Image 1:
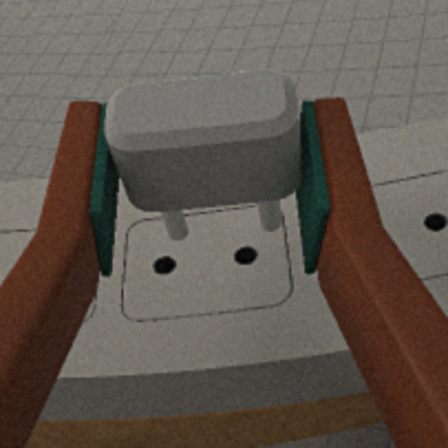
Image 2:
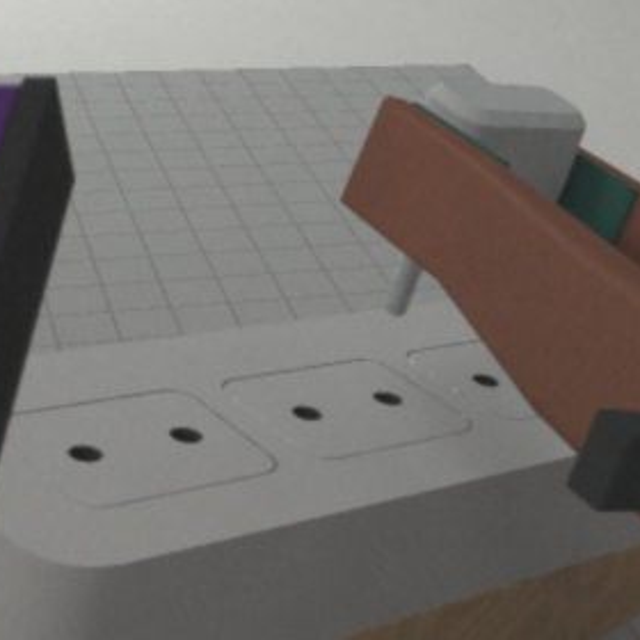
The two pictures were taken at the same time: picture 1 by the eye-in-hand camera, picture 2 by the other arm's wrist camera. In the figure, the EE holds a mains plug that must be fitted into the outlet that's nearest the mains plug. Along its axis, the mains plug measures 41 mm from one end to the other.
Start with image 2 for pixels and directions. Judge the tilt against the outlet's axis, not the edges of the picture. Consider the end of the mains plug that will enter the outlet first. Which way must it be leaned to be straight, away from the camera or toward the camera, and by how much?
Toward the camera, 5°

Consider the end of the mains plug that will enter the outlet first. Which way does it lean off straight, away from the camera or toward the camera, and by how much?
Away from the camera, 5°

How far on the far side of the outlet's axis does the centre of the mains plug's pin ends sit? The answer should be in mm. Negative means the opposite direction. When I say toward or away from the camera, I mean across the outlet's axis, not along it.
-0.4

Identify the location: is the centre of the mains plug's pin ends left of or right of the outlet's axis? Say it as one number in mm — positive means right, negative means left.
11.0

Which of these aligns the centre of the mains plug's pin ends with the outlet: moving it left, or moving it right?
Left

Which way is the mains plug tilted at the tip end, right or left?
Left
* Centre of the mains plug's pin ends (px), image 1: [224, 228]
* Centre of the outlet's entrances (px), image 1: [204, 261]
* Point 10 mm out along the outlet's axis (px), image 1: [197, 235]
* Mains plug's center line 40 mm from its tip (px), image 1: [199, 106]
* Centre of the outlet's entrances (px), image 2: [348, 405]
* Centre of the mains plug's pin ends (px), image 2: [433, 308]
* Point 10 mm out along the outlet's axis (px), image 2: [359, 352]
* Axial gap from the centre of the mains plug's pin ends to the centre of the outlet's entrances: 20.8 mm
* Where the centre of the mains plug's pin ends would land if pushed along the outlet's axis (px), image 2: [408, 420]
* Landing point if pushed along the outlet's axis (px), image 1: [238, 285]

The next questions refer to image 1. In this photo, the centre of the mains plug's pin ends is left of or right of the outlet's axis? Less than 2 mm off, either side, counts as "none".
Right

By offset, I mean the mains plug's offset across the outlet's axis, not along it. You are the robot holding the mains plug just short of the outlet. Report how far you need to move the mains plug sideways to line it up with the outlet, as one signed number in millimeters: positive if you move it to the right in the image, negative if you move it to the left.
-5.9 mm

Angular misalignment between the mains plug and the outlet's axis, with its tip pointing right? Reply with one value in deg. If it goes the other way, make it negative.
-1
